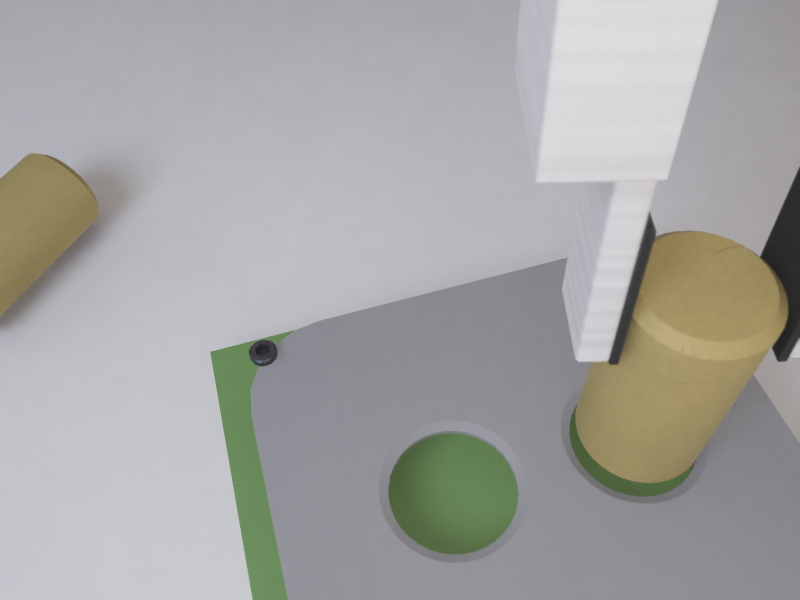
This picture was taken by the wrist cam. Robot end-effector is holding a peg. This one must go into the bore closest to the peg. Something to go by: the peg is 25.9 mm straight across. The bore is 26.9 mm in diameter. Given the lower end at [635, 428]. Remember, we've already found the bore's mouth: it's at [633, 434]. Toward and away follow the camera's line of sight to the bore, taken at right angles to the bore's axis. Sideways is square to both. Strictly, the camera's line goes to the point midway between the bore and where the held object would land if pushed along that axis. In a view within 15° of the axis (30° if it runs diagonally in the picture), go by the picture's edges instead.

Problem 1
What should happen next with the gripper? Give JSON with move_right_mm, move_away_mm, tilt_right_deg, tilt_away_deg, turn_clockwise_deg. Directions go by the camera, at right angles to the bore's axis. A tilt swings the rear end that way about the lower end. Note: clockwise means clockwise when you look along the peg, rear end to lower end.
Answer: {"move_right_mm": 0.1, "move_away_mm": -0.1, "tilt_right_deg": 0, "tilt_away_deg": 0, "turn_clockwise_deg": 0}
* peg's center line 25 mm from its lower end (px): [665, 367]
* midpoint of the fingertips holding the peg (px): [684, 325]
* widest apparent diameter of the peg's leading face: 109 px
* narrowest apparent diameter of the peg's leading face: 89 px
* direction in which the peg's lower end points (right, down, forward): [0.03, 0.59, 0.81]
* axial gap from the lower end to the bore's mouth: 2.3 mm
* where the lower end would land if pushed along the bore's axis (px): [633, 433]
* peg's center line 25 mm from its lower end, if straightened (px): [665, 366]
